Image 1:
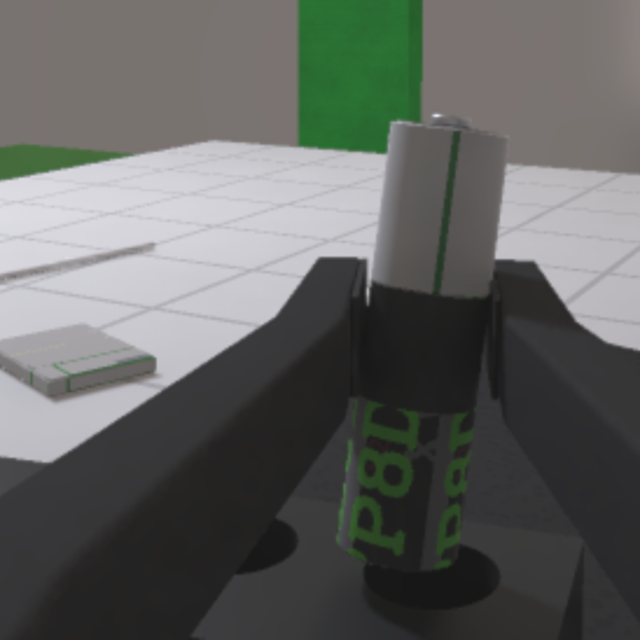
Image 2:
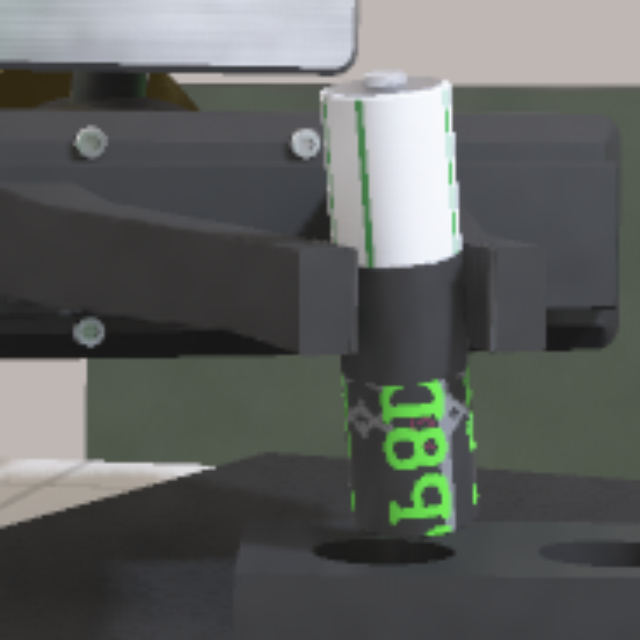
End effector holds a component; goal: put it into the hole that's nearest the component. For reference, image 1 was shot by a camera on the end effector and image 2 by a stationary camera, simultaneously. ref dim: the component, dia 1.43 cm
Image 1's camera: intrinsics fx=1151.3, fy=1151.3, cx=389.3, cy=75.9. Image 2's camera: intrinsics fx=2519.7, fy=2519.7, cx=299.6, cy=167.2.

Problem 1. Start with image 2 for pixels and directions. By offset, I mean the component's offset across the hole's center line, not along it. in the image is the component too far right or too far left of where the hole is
too far right
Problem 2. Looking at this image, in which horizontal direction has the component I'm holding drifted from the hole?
To the right.
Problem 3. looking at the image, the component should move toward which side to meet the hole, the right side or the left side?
the left side
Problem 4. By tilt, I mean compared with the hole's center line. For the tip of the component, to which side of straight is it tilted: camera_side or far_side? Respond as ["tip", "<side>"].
["tip", "far_side"]
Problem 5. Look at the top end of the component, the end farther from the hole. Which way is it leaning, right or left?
Left
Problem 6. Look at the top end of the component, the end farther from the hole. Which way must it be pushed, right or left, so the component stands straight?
Right
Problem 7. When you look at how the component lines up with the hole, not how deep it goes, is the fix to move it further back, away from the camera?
No
